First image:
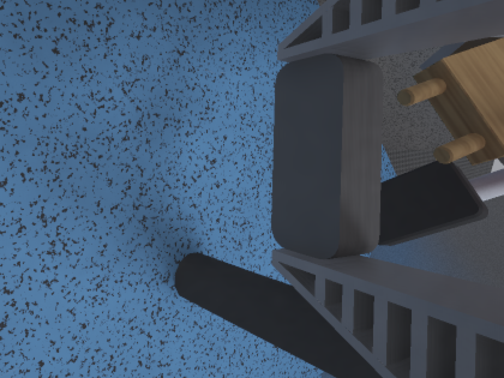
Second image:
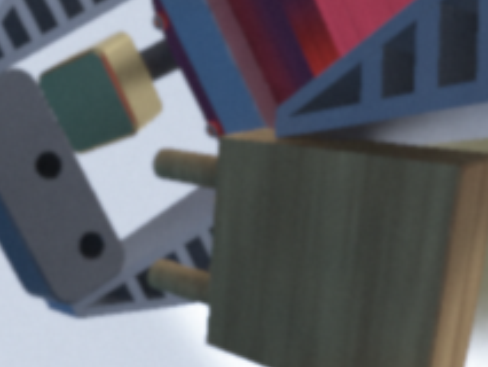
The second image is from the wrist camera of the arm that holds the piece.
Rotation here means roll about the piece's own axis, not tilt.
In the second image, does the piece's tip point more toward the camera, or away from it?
away
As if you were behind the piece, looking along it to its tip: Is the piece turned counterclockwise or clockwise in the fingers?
counterclockwise
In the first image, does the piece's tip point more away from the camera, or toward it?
toward
